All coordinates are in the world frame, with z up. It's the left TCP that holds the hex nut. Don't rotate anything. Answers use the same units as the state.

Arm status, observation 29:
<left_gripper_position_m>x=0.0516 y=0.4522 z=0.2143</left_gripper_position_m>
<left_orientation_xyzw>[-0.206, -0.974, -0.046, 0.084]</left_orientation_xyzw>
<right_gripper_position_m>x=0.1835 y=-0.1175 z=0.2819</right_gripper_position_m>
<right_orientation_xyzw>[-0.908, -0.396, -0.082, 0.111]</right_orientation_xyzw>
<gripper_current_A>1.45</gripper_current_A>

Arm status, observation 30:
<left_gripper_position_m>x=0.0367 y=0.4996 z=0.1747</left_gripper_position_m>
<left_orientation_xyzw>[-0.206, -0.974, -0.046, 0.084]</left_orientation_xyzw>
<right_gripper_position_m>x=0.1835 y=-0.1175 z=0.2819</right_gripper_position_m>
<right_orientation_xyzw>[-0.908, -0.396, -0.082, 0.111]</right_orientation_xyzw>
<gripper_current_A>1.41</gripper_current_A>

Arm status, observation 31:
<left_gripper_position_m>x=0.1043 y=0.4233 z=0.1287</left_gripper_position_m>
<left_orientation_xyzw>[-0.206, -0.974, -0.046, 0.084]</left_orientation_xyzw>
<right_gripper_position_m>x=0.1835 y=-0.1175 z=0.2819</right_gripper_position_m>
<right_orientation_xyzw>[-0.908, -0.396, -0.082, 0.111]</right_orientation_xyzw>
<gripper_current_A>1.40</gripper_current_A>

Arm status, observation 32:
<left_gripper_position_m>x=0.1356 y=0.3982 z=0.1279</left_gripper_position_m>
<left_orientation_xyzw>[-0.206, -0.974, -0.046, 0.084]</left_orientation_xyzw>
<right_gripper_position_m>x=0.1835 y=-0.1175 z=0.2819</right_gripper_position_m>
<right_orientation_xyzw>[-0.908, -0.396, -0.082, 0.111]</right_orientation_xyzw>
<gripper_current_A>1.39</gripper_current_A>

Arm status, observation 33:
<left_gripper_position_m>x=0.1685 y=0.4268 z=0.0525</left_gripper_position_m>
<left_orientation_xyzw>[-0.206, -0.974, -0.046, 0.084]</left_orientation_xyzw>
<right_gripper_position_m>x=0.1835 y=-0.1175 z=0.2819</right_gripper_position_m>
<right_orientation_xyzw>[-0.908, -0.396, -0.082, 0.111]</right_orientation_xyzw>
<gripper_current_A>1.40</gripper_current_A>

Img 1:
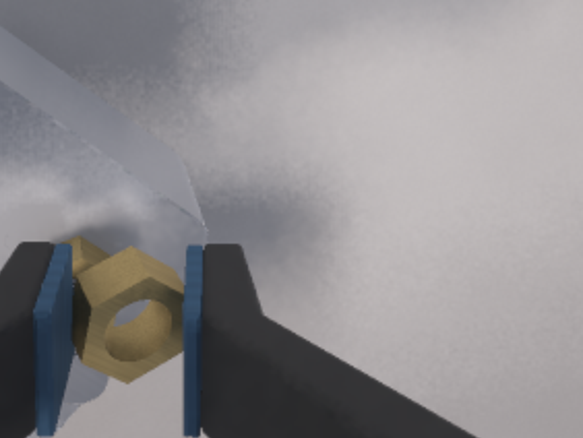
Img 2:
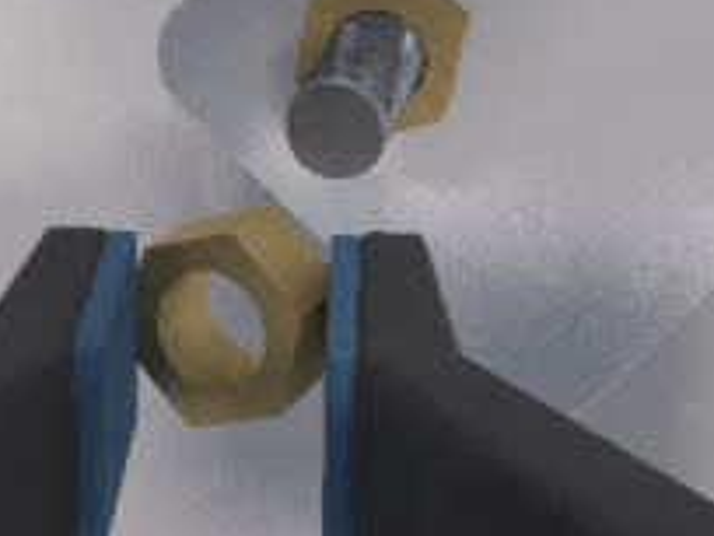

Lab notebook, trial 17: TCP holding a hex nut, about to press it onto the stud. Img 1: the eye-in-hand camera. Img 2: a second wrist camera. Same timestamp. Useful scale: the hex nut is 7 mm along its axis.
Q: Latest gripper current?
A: 1.40 A
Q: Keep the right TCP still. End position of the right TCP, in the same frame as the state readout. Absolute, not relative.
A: x=0.1835 y=-0.1175 z=0.2819
